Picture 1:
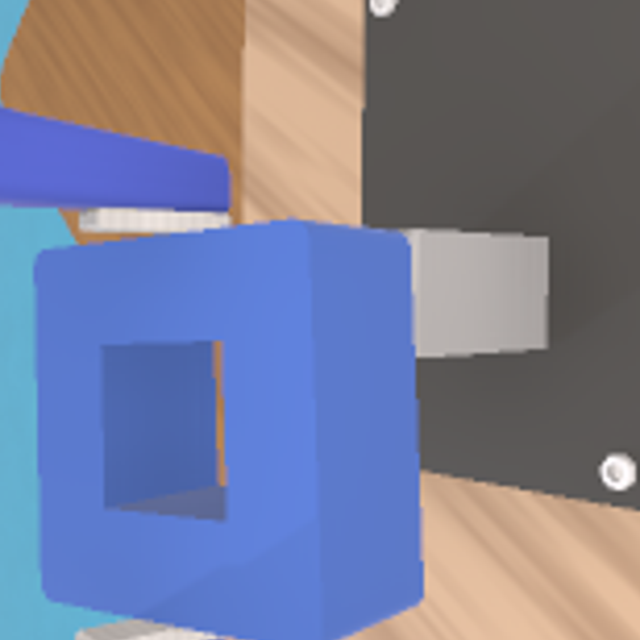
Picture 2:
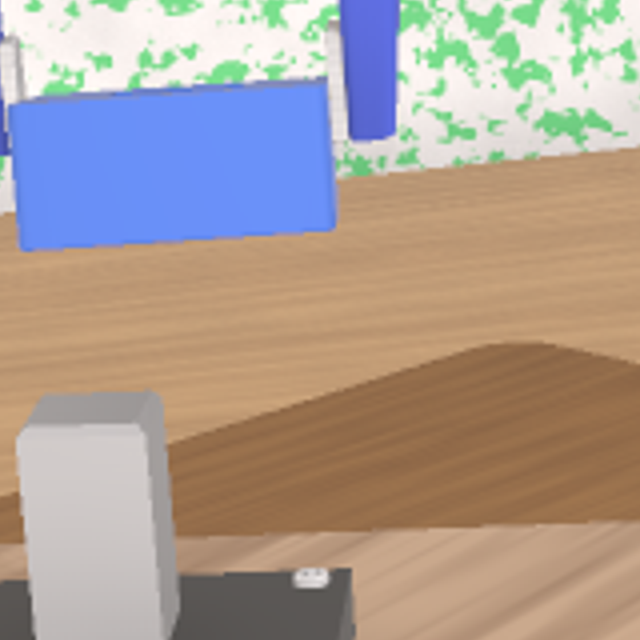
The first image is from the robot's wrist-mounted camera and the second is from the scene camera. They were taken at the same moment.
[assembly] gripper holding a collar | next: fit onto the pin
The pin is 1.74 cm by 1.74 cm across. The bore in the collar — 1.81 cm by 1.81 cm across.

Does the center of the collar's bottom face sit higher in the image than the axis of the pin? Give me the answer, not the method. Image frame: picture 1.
No

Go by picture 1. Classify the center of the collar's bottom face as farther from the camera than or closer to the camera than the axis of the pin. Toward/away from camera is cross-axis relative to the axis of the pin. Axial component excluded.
Closer

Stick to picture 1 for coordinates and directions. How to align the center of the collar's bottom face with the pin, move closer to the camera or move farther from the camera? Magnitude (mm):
Farther, 4.6 mm

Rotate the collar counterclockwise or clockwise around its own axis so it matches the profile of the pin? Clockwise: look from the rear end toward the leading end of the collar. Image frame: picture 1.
Clockwise

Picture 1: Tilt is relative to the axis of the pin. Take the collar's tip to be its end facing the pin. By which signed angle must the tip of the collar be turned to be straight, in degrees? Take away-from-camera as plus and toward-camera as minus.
-8.5°

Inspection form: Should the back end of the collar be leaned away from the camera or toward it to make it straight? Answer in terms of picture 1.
The back end should be leaned 8.5° away from the camera.

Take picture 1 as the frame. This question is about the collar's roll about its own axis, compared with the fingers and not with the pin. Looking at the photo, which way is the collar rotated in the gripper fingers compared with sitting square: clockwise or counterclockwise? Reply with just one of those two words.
counterclockwise

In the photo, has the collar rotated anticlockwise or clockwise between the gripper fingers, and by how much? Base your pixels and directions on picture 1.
It has rotated 4.0° anticlockwise between the fingers.

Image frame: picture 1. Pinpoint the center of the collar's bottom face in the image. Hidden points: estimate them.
(271, 414)

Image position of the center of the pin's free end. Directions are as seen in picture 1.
(365, 292)

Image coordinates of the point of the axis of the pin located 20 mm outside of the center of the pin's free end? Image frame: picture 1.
(258, 293)

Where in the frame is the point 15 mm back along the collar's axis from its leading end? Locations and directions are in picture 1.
(184, 425)

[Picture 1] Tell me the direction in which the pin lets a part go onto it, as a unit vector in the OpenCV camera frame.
[0.72, 0.00, 0.70]

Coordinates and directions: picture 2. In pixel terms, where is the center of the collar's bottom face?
(187, 228)

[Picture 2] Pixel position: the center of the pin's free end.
(89, 408)

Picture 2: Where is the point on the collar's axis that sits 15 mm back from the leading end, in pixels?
(178, 117)

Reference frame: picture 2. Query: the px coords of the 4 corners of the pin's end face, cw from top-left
(44, 394), (151, 390), (136, 422), (25, 427)

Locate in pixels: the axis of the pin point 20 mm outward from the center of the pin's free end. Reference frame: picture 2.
(76, 266)

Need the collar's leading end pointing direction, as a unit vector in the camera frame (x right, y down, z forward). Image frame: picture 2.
[0.06, 0.99, 0.16]

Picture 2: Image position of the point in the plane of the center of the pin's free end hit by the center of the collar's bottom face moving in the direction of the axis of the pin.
(200, 391)

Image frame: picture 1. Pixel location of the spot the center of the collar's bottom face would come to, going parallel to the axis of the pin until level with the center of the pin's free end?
(396, 399)
